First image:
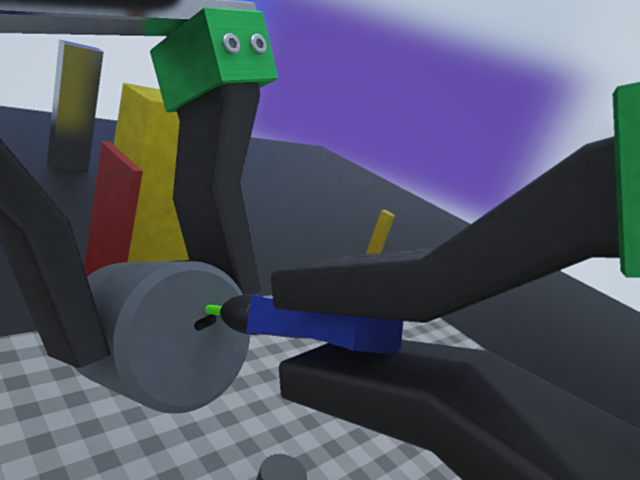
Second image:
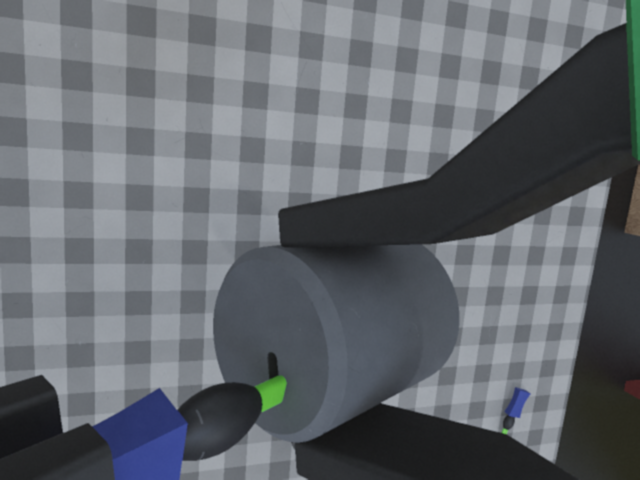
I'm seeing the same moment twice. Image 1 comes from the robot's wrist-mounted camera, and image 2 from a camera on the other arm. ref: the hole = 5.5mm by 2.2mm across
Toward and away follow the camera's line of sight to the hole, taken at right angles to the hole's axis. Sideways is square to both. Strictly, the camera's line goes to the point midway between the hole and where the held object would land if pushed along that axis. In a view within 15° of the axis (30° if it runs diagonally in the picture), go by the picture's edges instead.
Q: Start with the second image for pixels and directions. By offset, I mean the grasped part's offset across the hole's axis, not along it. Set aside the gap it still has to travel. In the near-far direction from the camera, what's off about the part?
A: It's too near the camera.
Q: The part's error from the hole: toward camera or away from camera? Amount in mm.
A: Toward camera, 0.7 mm.
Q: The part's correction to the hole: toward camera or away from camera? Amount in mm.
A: Away from camera, 0.7 mm.
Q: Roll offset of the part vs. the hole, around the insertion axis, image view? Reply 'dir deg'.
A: cw 29
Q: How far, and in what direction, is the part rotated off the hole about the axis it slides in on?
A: 29 degrees clockwise
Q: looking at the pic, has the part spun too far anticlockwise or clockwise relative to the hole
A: clockwise
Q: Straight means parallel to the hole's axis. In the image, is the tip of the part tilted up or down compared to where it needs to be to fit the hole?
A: up
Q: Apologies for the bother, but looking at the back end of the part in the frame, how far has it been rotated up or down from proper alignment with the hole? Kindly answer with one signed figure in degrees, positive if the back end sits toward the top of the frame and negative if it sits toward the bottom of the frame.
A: -3°
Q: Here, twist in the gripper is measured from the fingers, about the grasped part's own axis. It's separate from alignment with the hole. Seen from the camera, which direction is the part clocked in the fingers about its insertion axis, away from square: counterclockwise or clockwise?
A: clockwise
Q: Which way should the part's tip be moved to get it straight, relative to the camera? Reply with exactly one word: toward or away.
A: away
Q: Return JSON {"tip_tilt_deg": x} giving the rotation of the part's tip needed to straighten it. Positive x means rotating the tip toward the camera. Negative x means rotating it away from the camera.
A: {"tip_tilt_deg": -4}
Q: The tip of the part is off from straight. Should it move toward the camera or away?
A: away
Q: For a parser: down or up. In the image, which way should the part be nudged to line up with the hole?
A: up
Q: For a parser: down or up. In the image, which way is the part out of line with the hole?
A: down
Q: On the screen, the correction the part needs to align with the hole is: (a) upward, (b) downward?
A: (a) upward
